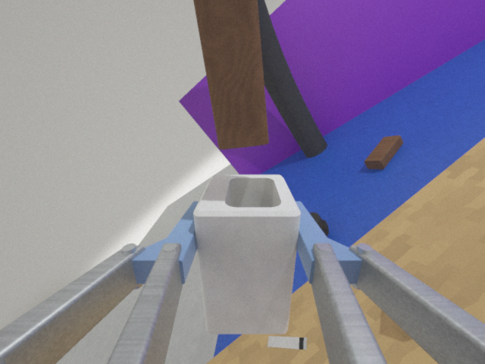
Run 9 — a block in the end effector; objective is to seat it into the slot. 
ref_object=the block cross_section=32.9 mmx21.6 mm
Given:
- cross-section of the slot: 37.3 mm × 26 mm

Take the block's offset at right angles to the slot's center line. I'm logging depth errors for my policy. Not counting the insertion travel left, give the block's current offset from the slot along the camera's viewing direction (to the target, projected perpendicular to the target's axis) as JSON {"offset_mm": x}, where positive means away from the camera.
{"offset_mm": 2.1}

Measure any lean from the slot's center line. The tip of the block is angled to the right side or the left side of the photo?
It is angled to the right side.

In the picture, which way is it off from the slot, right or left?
left

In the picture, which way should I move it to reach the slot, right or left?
right

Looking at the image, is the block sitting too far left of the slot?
Yes
